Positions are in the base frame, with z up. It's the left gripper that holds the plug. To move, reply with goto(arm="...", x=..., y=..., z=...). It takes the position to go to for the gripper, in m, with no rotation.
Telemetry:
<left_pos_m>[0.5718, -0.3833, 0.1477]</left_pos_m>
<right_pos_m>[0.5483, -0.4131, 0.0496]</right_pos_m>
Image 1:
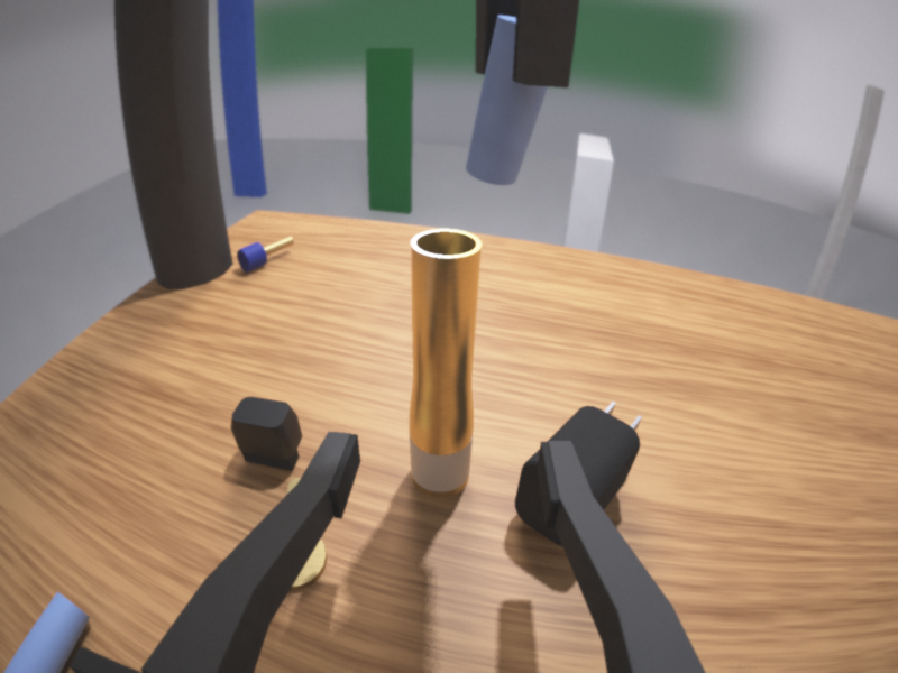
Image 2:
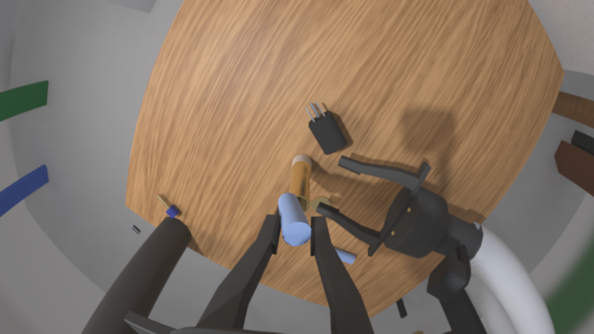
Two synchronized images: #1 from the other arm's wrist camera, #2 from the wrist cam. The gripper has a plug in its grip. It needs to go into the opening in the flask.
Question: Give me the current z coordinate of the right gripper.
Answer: 0.0496
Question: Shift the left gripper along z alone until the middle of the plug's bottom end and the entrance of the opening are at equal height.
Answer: goto(arm="left", x=0.5718, y=-0.3833, z=0.1298)
